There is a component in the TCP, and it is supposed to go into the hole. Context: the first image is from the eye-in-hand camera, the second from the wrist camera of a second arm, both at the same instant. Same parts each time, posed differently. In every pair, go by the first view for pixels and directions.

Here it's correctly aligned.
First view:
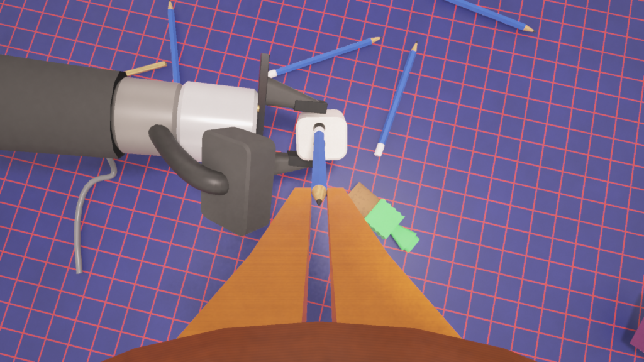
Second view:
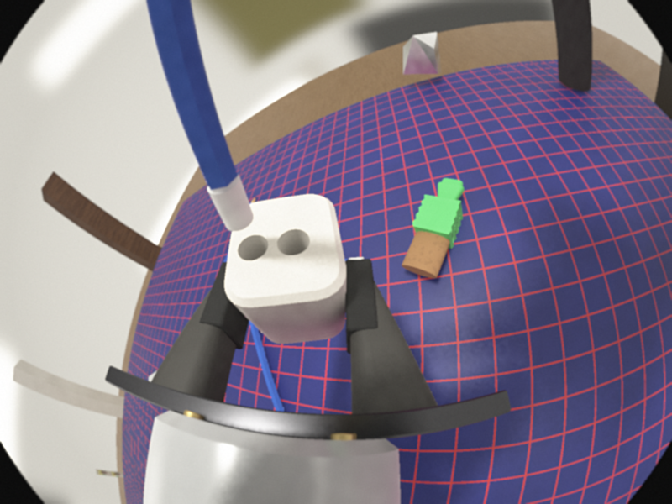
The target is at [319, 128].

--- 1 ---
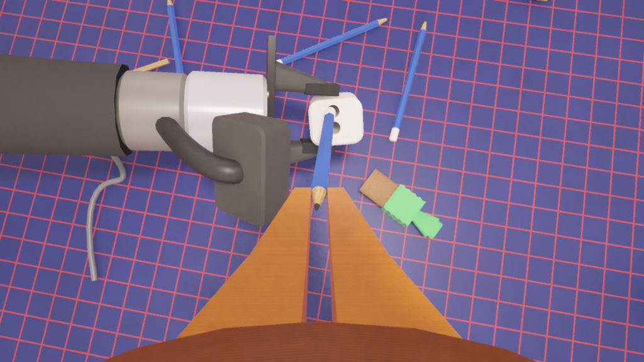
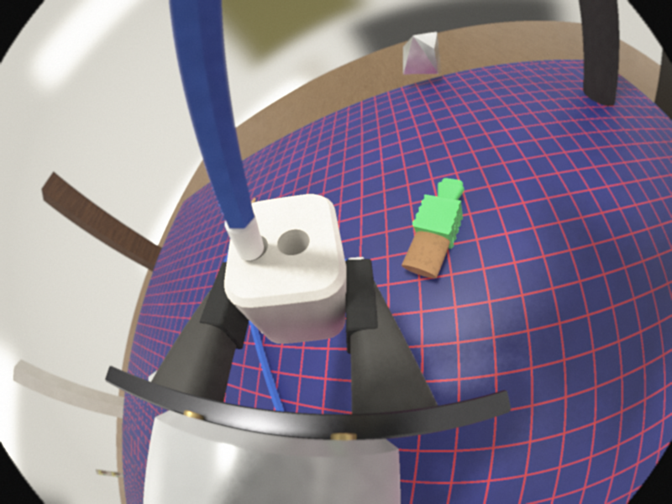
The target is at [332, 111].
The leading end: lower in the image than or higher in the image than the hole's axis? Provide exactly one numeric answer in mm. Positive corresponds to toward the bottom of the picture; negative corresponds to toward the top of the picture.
0
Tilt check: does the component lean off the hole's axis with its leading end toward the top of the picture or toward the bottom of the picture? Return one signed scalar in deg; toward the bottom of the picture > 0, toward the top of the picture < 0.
-7

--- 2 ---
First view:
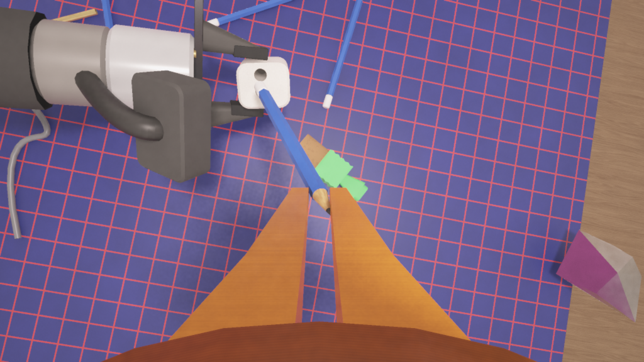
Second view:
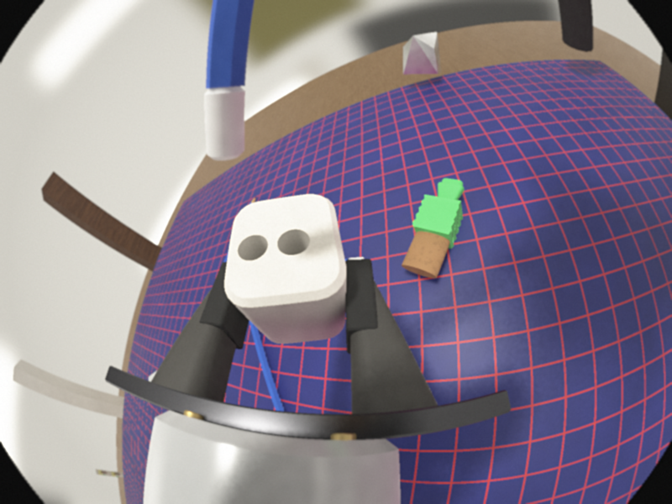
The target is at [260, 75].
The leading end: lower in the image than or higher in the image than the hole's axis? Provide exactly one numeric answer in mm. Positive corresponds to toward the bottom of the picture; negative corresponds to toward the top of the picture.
3
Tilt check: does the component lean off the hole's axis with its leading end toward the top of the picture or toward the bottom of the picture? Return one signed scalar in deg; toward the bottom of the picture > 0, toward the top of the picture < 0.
-11

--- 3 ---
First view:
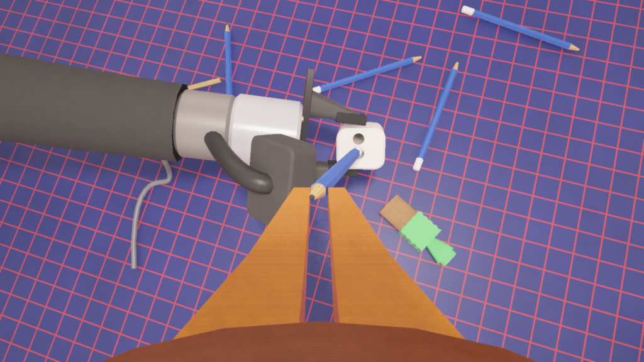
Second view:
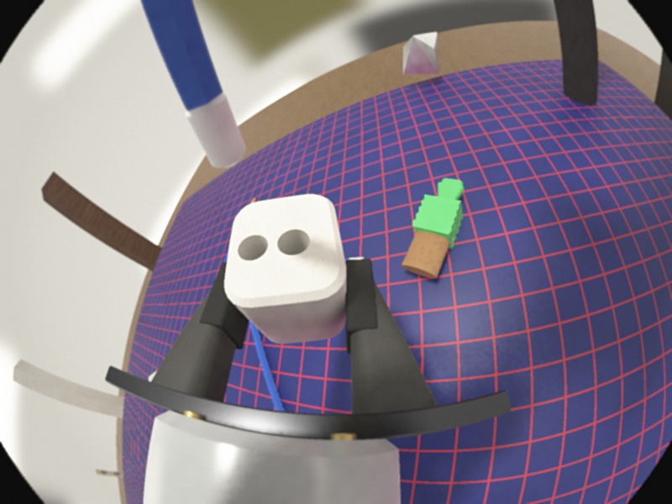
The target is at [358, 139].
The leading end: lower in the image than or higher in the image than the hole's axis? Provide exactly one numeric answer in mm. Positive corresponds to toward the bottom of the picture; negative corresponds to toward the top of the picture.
3
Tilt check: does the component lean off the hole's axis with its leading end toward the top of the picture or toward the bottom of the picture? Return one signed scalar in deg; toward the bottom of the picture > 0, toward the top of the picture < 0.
3

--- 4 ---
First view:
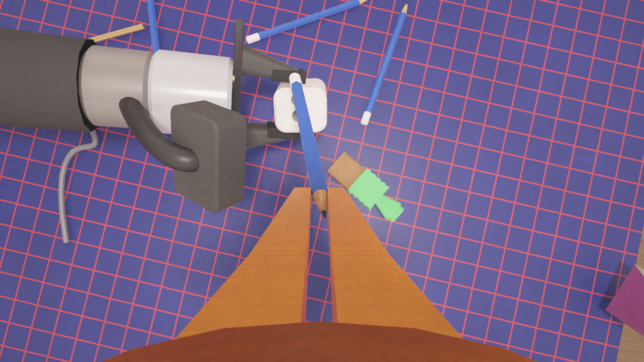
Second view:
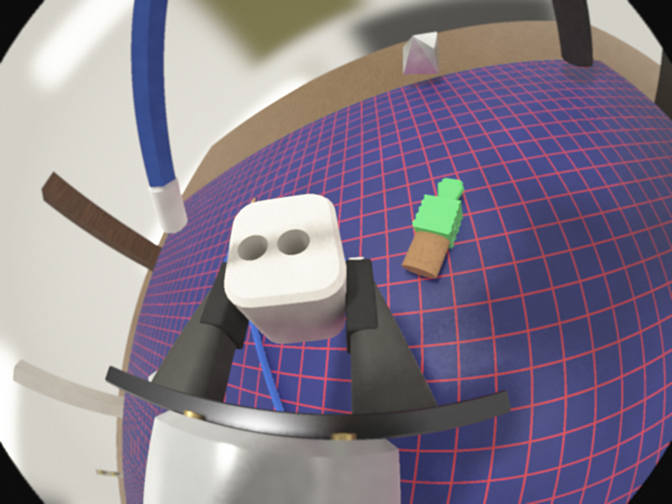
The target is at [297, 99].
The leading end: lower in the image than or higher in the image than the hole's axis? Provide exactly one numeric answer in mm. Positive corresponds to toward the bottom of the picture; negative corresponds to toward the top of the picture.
-18
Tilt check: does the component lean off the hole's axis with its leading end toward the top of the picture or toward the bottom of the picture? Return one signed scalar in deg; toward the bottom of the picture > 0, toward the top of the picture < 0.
-13
